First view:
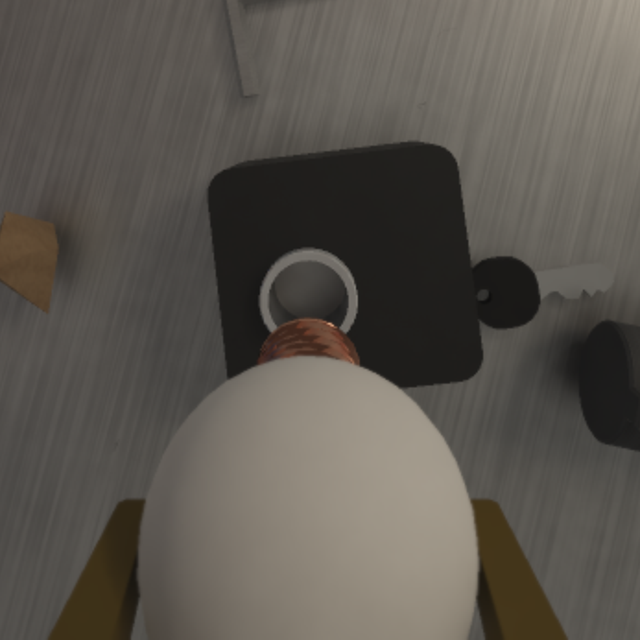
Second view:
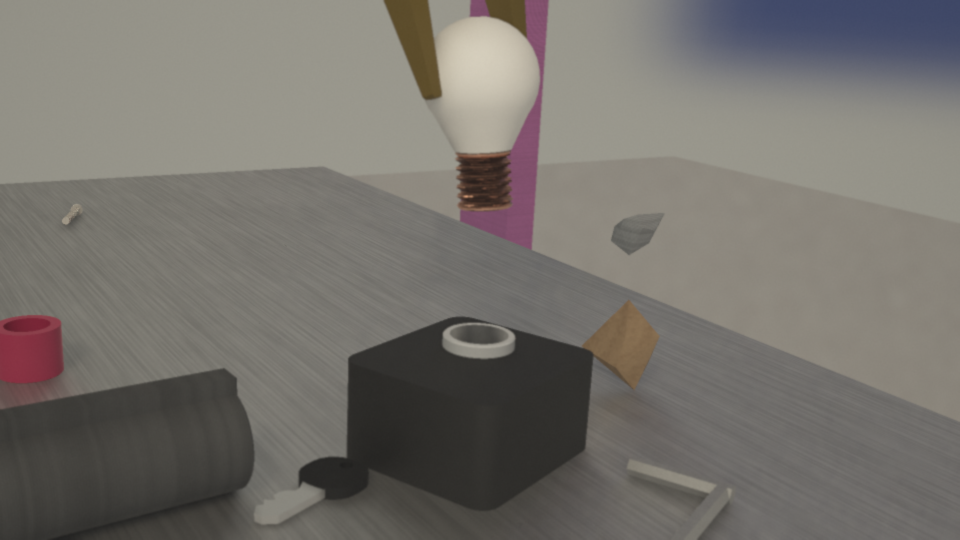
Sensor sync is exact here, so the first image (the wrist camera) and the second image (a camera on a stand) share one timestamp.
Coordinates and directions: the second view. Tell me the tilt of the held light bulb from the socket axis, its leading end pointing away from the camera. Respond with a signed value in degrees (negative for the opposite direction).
-2
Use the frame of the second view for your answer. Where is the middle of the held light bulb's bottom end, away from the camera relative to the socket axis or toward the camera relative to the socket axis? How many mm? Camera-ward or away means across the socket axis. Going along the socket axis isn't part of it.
1 mm toward
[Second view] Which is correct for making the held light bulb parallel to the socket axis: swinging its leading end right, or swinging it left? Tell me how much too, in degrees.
5° left
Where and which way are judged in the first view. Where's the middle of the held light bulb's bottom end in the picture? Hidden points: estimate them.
(307, 365)
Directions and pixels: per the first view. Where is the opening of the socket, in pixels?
(308, 301)
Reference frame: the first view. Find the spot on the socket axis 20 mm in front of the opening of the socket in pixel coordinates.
(305, 329)
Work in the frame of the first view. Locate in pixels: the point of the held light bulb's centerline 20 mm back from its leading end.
(307, 436)
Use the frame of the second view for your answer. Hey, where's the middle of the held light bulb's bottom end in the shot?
(485, 207)
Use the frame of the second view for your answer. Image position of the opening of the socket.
(479, 334)
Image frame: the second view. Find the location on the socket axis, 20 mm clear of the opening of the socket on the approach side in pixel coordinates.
(482, 271)
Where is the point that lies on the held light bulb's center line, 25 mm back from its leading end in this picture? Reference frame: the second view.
(481, 122)
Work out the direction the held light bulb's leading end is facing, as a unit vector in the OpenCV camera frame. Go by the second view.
[0.04, 0.97, 0.23]
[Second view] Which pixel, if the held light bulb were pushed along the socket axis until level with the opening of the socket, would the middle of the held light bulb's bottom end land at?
(478, 335)
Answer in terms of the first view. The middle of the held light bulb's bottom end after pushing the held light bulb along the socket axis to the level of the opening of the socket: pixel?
(313, 298)
